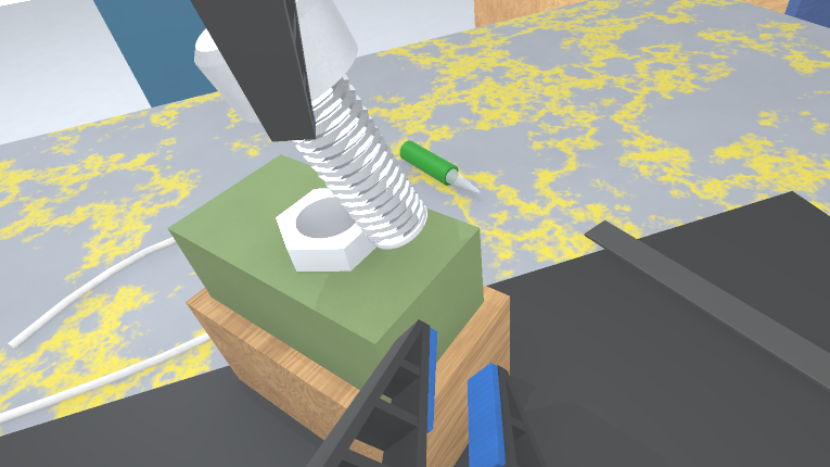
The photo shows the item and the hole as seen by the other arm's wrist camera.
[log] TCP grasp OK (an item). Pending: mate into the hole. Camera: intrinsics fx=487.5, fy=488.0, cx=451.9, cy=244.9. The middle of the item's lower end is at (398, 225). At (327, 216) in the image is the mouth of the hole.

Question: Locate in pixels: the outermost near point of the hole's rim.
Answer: (331, 236)
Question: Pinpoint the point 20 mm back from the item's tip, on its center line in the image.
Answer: (366, 177)
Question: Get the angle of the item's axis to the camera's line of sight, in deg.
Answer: 51
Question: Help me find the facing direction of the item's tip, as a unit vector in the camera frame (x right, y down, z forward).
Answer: [0.36, 0.61, 0.70]
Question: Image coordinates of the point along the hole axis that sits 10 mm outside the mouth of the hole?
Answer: (319, 192)
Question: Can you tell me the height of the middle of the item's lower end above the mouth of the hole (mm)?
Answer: 4.7
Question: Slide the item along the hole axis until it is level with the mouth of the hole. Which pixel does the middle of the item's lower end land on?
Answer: (401, 236)
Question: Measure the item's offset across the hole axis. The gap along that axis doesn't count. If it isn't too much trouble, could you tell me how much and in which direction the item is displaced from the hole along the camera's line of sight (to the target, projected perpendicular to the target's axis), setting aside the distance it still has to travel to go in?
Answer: 19.0 mm toward the camera
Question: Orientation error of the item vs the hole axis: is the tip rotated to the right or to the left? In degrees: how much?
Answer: 18° right
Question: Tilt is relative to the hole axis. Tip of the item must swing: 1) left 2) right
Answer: 1
